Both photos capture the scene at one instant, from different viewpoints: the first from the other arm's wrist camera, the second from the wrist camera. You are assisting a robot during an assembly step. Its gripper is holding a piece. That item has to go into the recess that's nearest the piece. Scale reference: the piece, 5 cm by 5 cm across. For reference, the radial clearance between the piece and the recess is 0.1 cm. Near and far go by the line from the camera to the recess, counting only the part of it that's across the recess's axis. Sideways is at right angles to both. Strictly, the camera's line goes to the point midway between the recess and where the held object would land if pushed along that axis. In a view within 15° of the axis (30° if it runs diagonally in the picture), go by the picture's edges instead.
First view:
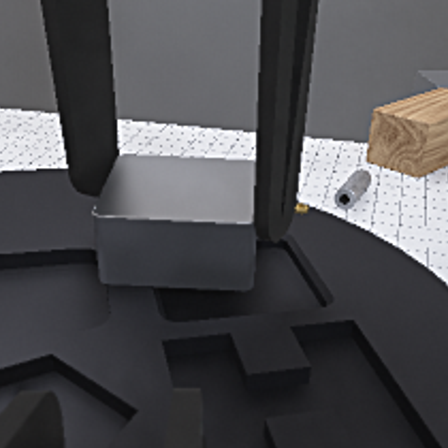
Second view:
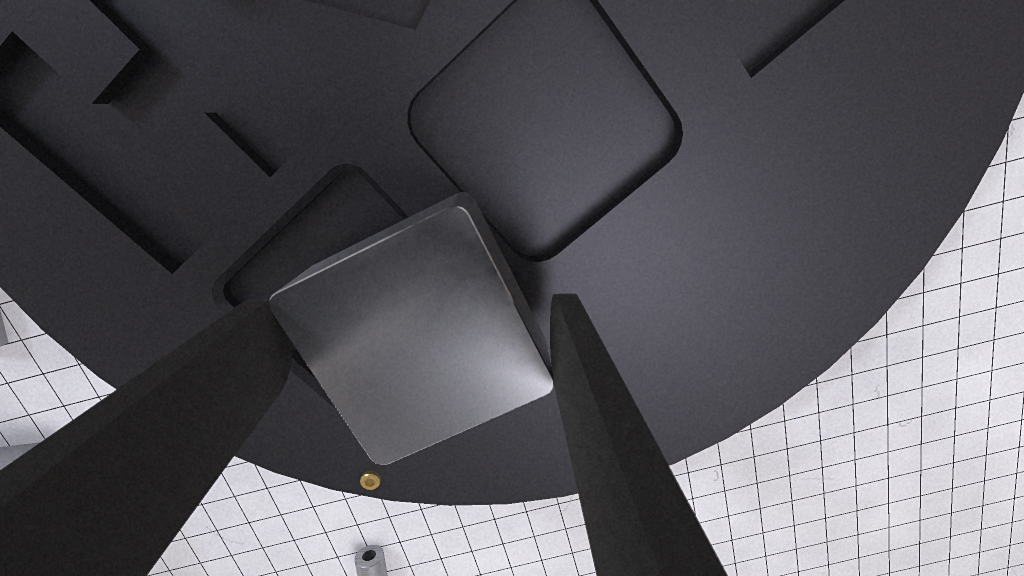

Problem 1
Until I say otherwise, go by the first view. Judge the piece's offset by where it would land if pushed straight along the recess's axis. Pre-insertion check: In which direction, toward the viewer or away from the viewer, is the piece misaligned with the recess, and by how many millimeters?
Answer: Away from the viewer, 12.6 mm
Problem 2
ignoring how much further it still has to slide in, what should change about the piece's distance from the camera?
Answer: make it closer
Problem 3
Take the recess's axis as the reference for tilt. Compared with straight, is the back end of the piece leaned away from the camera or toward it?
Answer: Toward the camera
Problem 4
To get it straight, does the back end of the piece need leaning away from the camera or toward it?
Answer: Away from the camera
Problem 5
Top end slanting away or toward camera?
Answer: toward
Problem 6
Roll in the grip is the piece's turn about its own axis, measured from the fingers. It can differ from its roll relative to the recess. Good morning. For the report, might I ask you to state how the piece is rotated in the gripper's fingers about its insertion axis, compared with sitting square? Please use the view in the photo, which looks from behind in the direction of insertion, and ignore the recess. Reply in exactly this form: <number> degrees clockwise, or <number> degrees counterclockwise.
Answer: 25 degrees counterclockwise
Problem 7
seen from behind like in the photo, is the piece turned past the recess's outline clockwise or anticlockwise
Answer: clockwise
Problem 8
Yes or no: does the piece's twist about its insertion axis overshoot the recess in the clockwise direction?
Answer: Yes
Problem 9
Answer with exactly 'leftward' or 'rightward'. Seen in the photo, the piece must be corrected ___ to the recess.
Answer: rightward
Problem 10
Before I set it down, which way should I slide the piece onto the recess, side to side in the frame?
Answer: Right
